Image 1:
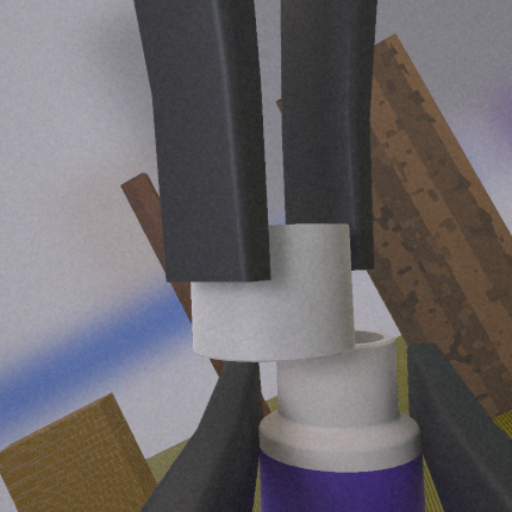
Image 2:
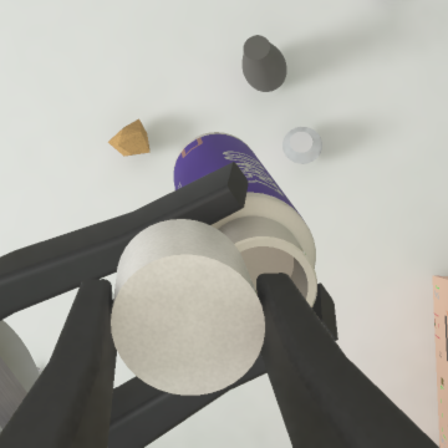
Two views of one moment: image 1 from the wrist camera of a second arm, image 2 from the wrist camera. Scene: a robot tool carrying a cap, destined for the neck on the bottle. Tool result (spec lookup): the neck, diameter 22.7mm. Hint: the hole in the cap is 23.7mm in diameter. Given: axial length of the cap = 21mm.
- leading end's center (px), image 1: (273, 347)
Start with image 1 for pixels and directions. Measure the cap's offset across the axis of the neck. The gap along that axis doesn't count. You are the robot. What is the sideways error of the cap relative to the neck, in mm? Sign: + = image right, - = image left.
-11 mm
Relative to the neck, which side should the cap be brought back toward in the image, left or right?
Right
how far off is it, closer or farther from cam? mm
closer, 13 mm
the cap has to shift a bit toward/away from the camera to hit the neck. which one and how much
away, 13 mm
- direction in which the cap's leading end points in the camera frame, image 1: [0.04, 1.00, -0.06]
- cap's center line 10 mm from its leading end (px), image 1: (271, 289)
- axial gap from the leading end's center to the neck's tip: 0 mm
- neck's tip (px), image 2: (262, 287)
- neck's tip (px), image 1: (334, 336)
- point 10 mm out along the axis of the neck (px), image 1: (332, 285)
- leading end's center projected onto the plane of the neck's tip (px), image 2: (181, 279)
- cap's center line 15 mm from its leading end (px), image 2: (185, 312)
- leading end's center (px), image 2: (181, 280)
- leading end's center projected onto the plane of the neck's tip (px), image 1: (273, 349)
